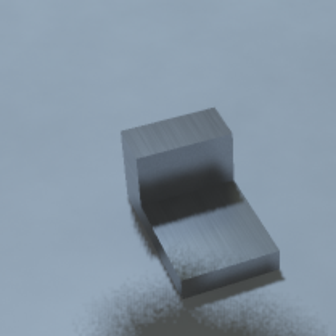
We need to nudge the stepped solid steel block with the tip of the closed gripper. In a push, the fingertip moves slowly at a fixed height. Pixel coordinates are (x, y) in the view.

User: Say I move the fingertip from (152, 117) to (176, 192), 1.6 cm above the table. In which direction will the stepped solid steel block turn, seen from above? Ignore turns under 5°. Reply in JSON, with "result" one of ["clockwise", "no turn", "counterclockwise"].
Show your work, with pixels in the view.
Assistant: In the view, it goes mostly down.
The center of mass is at (191, 194).
The push's line passes left of the center of mass.
Pushing down, left of the center of mass, turns it counterclockwise.
Answer: {"result": "counterclockwise"}
